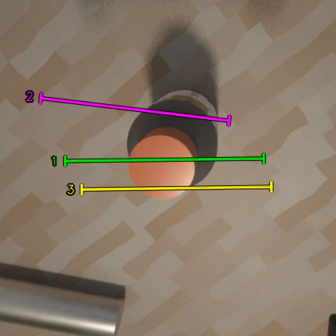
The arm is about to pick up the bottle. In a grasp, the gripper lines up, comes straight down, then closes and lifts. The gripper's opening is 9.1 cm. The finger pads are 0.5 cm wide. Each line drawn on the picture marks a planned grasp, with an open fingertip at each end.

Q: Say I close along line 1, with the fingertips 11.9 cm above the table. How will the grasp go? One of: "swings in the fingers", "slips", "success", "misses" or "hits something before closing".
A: success
